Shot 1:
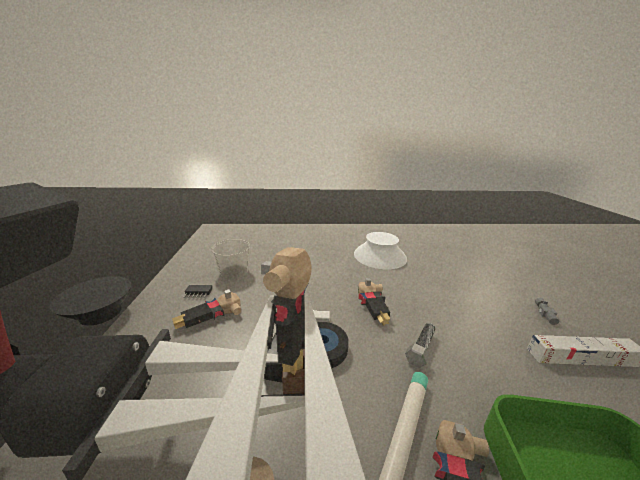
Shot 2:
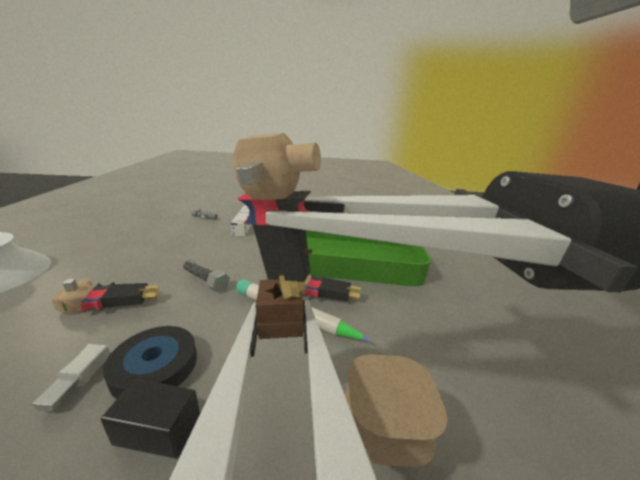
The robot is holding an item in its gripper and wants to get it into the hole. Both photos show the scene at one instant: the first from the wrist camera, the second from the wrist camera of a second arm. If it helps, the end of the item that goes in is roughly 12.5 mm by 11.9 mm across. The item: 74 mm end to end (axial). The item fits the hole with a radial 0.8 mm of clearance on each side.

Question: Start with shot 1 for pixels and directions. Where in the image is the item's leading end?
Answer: (292,368)
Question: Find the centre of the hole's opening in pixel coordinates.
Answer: (300,362)
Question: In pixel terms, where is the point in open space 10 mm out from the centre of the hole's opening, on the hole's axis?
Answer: (300,350)
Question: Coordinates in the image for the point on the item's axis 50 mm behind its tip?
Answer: (291,293)
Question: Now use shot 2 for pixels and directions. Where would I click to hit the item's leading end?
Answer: (292,291)
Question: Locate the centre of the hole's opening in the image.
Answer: (279,290)
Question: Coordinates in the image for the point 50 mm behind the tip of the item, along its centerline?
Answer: (273,196)
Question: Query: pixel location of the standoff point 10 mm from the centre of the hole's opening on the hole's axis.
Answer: (279,274)
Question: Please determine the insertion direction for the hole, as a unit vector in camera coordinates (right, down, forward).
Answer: [-0.02, 0.90, 0.43]
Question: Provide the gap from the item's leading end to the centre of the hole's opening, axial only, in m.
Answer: 0.002 m
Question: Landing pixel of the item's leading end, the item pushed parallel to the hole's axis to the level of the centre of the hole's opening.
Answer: (292,295)
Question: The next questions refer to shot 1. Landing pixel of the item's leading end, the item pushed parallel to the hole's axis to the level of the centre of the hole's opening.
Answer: (292,371)
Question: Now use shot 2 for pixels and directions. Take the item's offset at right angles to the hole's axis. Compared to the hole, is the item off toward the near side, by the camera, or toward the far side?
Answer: Toward the near side, 5 mm.
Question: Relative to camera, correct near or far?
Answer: Far
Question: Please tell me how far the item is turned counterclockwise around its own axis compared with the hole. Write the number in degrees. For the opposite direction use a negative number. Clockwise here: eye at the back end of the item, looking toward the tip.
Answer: -22
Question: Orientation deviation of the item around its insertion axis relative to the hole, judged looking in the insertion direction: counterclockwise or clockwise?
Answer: clockwise
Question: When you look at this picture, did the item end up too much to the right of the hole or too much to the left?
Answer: right
